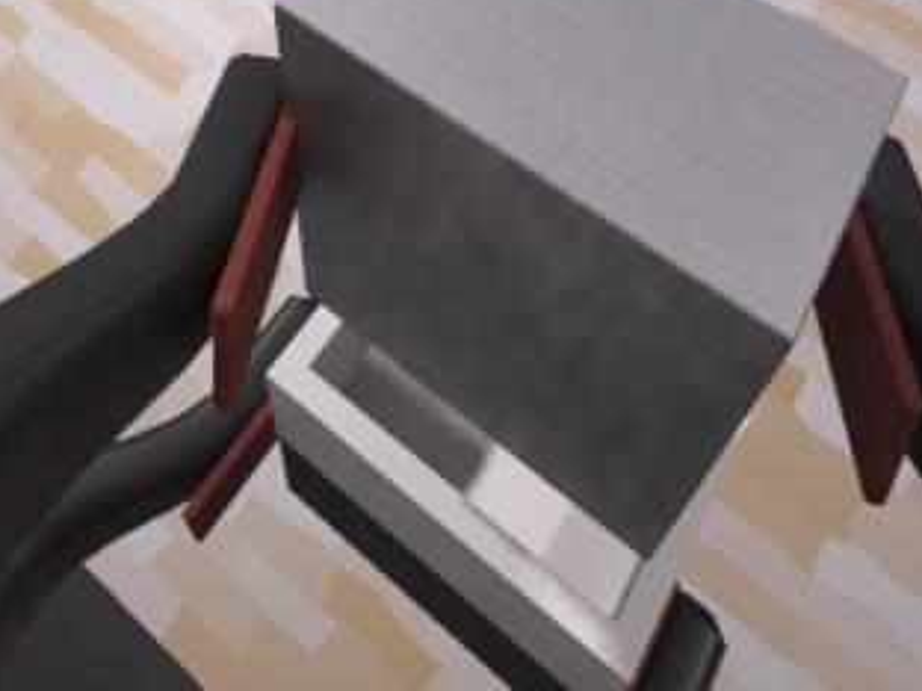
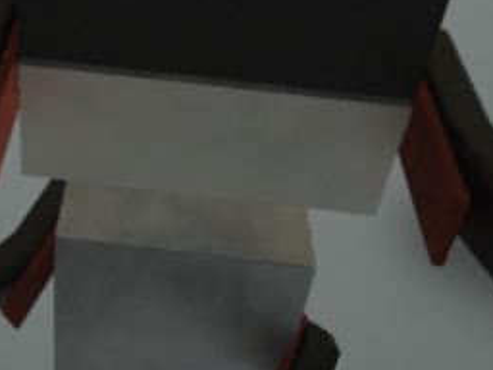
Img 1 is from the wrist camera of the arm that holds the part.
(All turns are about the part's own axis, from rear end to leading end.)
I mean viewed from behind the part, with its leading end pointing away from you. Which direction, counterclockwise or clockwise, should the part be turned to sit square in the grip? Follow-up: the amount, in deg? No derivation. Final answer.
counterclockwise, 29 degrees
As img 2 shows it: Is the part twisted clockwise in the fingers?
no
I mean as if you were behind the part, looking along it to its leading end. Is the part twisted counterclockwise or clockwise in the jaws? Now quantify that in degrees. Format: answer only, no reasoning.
clockwise, 29 degrees
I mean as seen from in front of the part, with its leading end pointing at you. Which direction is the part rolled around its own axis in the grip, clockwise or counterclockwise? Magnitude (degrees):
counterclockwise, 29 degrees
